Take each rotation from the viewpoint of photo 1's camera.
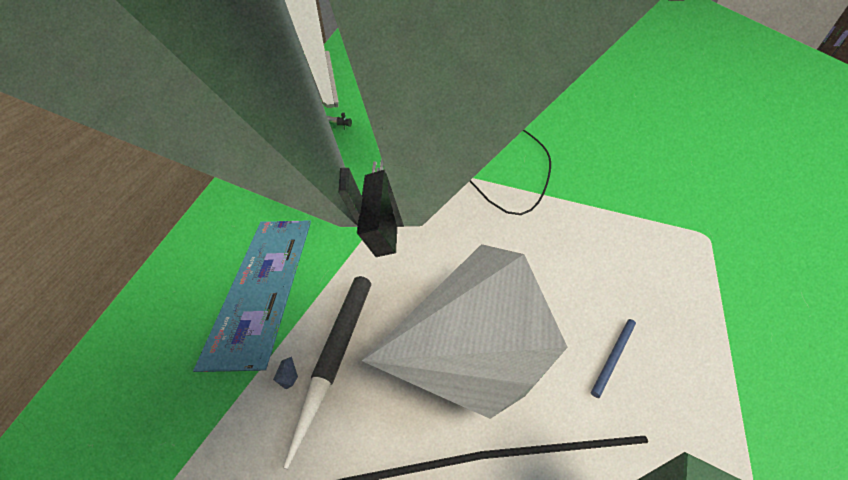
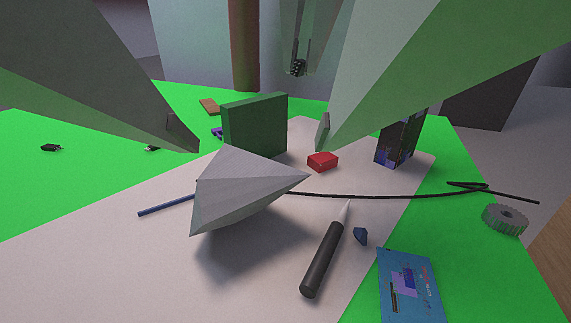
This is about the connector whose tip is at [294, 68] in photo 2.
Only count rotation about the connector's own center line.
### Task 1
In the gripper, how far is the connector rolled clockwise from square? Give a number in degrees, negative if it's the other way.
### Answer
-19
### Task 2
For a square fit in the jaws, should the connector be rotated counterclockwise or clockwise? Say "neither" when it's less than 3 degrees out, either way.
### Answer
clockwise
